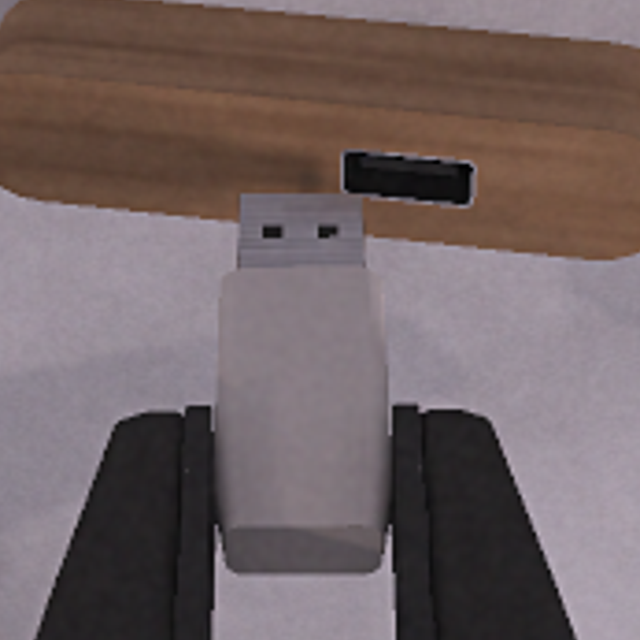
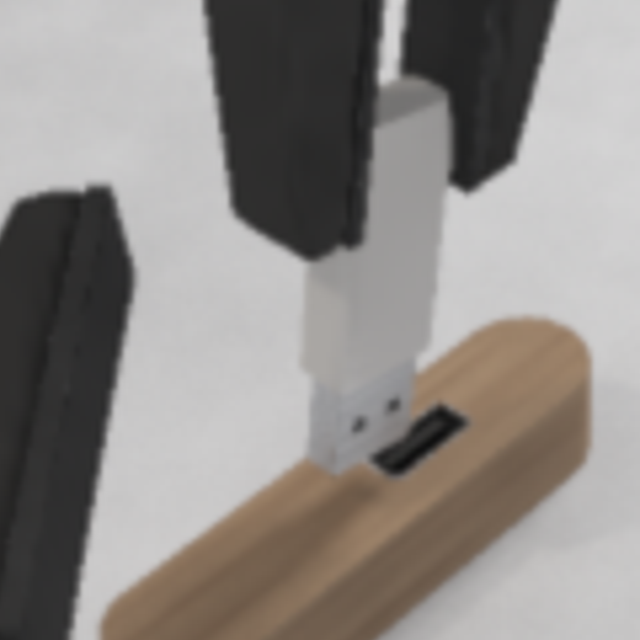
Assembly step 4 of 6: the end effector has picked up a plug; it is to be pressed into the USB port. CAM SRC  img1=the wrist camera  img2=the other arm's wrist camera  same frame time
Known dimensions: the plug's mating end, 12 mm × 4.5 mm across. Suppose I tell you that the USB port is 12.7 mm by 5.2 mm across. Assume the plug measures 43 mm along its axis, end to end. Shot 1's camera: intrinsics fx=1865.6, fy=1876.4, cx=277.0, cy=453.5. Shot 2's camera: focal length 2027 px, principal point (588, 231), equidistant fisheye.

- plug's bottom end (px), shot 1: (300, 209)
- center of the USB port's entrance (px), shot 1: (407, 178)
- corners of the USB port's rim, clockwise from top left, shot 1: (344, 150), (473, 163), (470, 205), (343, 192)
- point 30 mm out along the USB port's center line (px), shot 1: (363, 392)
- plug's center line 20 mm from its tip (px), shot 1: (302, 355)
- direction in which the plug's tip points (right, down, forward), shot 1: [0.00, -0.74, 0.67]
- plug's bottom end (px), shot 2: (358, 447)
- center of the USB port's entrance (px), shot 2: (418, 440)
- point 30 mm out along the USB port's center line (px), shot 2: (406, 234)
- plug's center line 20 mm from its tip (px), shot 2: (370, 294)
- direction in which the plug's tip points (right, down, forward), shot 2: [-0.13, 0.86, 0.50]
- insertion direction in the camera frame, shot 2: [-0.01, 0.79, 0.61]
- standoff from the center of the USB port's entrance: 6.2 mm
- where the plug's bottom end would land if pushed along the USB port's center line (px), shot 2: (361, 486)
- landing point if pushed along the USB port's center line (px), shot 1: (311, 170)
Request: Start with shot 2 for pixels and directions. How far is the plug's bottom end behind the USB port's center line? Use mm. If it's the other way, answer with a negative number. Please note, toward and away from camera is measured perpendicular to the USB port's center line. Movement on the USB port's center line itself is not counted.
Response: -6.8
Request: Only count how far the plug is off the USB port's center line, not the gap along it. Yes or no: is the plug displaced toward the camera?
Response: Yes
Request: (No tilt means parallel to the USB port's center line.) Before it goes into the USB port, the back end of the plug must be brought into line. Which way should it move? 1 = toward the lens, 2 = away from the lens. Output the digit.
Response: 1
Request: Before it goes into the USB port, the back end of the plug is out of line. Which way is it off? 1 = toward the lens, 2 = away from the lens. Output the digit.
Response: 2
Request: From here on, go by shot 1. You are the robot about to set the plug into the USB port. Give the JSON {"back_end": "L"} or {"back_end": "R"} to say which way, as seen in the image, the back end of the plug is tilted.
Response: {"back_end": "R"}
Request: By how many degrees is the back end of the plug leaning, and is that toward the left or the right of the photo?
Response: 10°, toward the right.
